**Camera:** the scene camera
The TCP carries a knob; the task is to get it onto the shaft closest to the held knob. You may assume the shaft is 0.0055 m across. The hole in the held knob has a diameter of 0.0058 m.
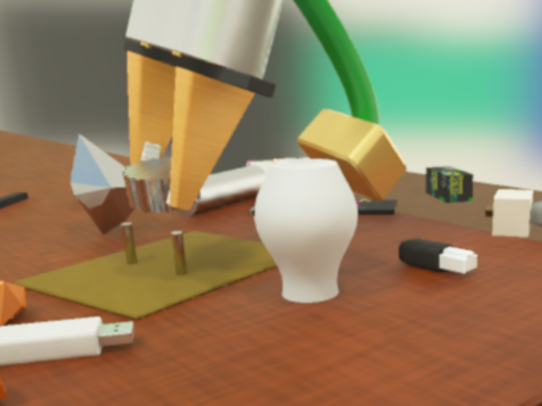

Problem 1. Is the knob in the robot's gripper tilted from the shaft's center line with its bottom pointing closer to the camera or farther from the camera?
Farther
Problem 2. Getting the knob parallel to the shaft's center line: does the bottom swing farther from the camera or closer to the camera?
Closer
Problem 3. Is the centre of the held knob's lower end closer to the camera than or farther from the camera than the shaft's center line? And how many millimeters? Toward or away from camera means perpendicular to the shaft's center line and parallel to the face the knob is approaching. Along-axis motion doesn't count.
Unclear from this view: probably between 4 mm farther and 17 mm farther. A closer look or another angle would help.
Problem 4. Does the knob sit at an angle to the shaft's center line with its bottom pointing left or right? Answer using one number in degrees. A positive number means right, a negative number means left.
3
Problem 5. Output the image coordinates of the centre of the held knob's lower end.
(165, 199)
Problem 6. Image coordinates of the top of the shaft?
(176, 232)
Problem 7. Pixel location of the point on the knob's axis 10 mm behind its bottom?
(162, 180)
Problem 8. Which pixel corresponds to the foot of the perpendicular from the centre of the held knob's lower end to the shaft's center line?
(172, 201)
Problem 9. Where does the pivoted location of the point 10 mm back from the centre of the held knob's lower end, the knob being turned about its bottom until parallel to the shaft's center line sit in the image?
(163, 179)
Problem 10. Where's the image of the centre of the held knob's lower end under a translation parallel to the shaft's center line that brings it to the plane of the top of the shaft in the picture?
(169, 230)
